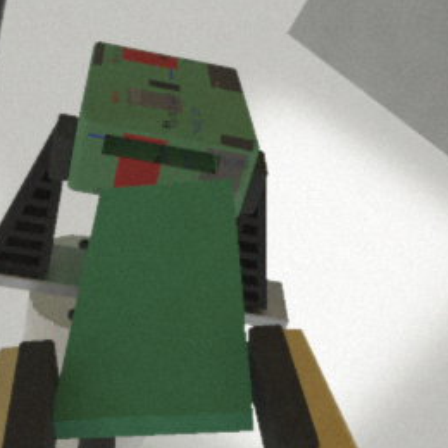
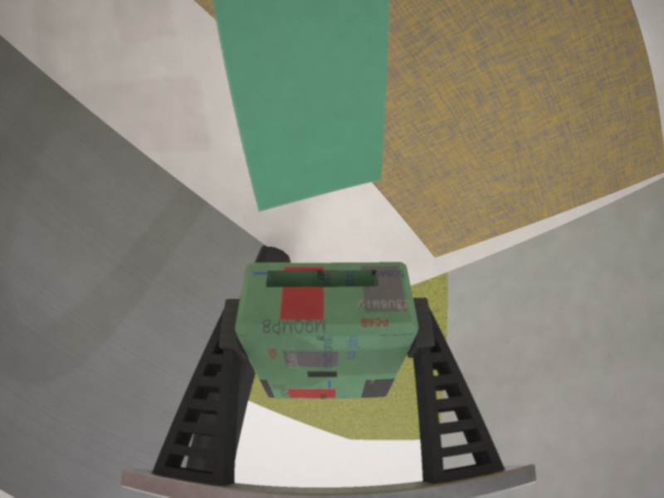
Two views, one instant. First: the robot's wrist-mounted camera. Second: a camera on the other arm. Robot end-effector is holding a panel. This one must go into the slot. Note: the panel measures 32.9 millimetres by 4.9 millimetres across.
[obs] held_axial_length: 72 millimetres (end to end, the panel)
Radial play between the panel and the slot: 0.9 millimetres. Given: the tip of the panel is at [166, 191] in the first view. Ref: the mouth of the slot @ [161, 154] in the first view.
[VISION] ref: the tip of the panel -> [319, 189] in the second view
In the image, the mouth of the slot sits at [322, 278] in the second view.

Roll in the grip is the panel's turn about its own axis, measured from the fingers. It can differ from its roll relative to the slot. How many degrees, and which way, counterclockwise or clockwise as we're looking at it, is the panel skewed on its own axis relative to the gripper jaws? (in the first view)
5 degrees counterclockwise
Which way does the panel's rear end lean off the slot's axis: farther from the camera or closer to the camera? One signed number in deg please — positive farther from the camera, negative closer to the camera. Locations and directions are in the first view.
1
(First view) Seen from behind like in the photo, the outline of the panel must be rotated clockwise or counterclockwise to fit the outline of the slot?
clockwise
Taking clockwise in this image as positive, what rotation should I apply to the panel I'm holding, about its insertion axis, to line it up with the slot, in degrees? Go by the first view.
+19°
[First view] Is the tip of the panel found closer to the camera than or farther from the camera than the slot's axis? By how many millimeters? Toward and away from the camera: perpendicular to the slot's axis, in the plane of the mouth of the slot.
5 mm closer
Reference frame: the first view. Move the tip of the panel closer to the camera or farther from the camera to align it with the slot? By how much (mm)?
5 mm farther
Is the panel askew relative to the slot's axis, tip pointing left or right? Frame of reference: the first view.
right
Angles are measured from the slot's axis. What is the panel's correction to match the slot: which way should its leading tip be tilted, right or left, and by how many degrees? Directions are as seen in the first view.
Left, 3 degrees
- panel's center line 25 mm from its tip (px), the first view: [163, 252]
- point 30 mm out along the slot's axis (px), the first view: [163, 209]
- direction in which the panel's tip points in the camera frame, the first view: [0.05, -0.52, 0.85]
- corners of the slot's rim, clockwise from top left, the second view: [267, 270], [376, 269], [378, 286], [265, 287]
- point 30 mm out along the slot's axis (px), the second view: [320, 203]
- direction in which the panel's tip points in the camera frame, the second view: [0.04, 0.65, 0.76]
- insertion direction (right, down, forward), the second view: [-0.01, 0.68, 0.74]
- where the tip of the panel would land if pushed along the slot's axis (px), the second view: [321, 265]
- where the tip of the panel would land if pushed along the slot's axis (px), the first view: [164, 137]
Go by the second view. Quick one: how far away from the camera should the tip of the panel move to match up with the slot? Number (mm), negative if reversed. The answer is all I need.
-5
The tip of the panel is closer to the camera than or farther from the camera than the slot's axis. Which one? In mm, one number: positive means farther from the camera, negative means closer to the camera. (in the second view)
5
